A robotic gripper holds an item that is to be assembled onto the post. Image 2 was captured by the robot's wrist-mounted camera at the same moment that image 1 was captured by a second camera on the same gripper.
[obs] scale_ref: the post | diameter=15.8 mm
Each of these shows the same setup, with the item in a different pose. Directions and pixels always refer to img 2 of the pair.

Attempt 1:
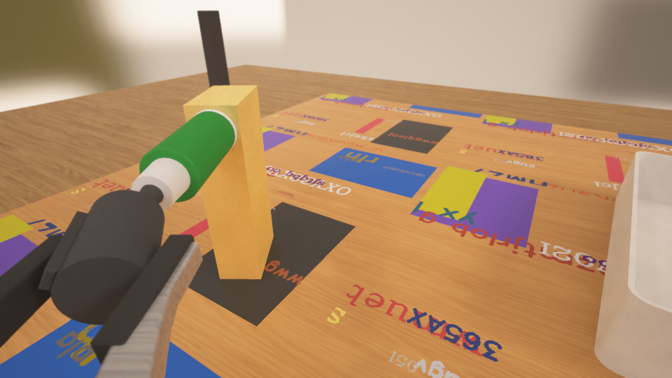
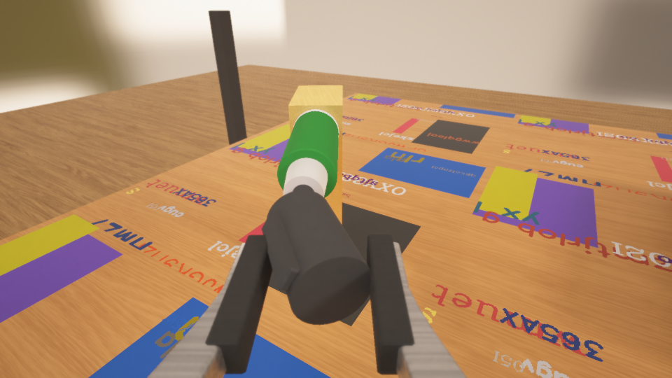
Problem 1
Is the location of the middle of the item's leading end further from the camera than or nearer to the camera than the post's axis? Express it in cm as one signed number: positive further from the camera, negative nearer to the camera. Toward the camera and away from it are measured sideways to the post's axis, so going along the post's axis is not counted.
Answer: -0.01
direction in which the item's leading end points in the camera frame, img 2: [-0.33, -0.45, 0.83]

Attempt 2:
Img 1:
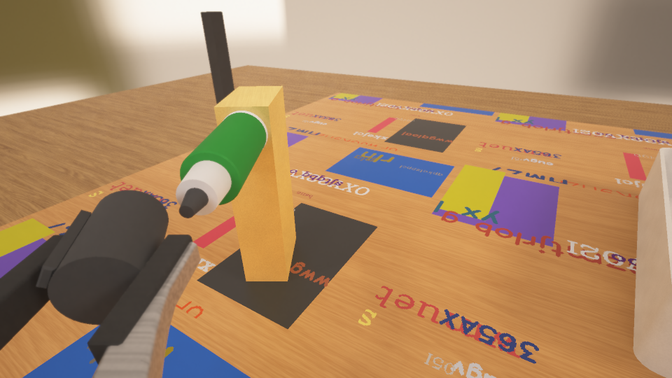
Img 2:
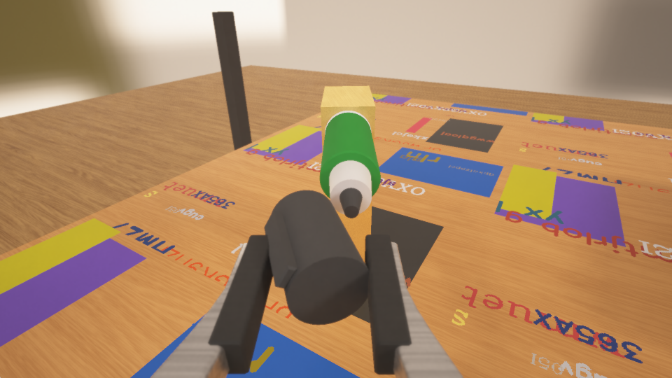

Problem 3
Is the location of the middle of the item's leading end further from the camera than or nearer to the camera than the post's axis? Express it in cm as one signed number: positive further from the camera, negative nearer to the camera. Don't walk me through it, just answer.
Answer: +0.11
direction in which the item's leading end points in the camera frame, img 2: [-0.28, -0.45, 0.85]

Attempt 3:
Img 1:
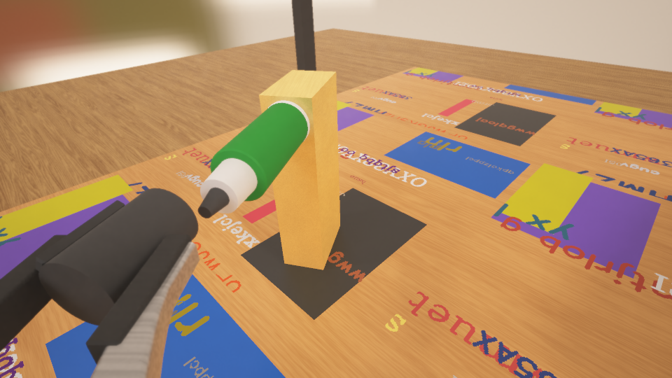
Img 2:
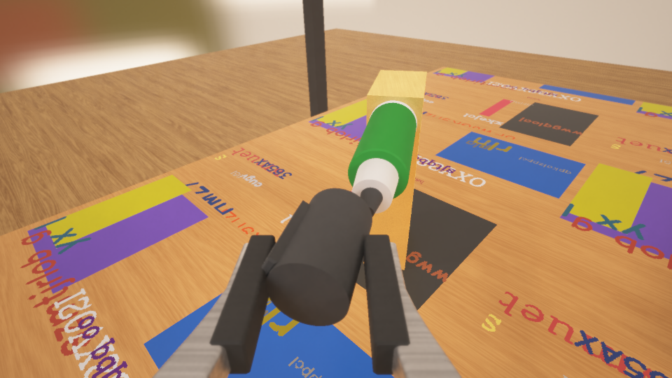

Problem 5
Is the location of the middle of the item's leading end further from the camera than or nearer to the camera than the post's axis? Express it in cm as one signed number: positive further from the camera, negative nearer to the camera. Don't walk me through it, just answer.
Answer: -0.08
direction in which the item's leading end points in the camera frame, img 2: [0.25, -0.51, 0.83]

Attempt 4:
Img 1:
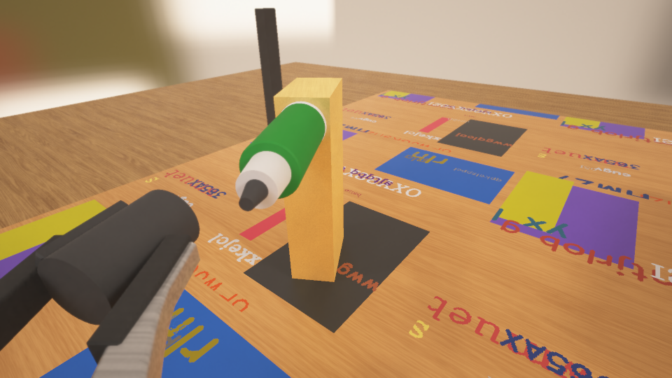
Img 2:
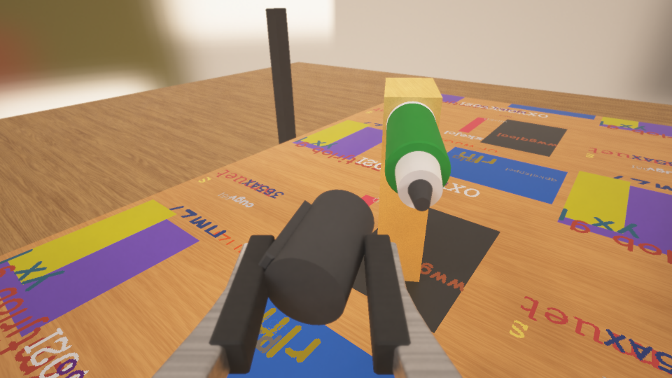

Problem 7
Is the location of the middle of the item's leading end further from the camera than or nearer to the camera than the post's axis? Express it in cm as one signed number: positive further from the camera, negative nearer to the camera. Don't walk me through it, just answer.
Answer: +0.49
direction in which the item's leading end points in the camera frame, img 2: [0.29, -0.46, 0.84]

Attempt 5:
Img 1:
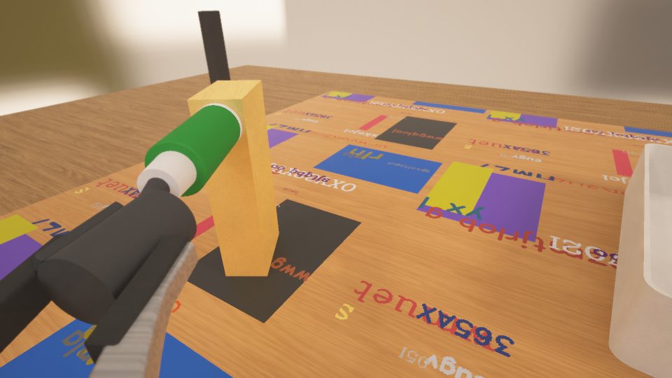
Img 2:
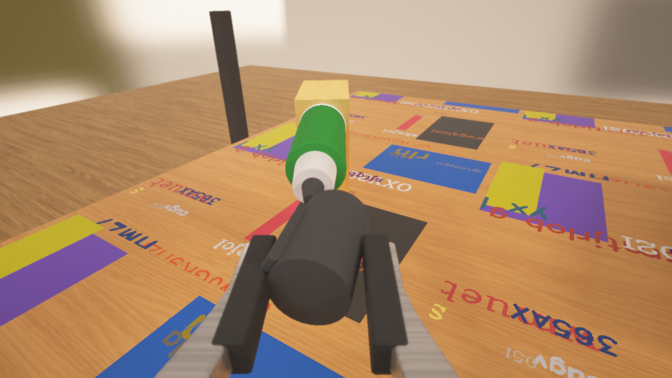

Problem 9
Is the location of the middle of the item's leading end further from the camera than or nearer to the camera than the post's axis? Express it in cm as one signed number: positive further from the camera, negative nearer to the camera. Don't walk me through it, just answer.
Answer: +0.23
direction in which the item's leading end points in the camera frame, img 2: [0.21, -0.46, 0.86]

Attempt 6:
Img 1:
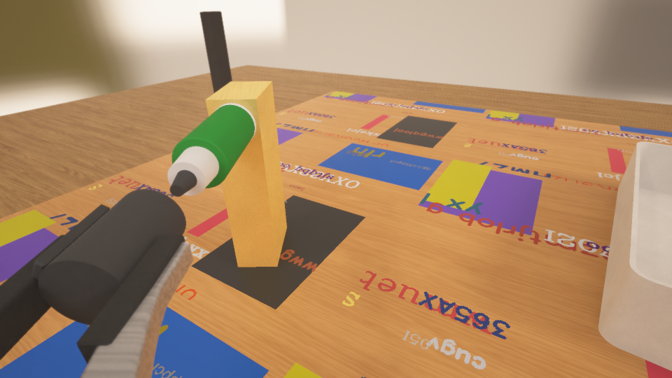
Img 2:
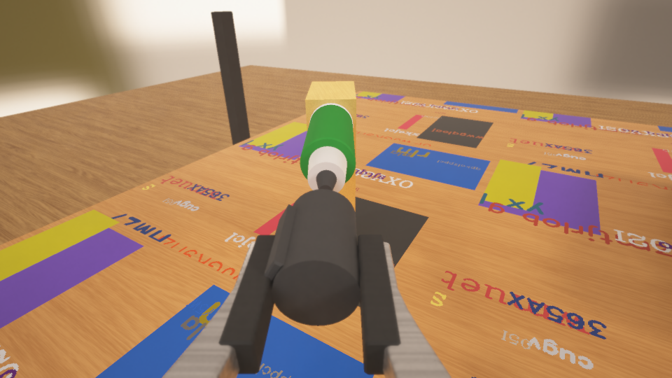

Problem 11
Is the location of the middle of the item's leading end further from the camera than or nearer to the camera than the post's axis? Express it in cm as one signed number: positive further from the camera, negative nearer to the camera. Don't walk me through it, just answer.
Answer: 0.00
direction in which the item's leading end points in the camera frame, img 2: [0.02, -0.47, 0.88]
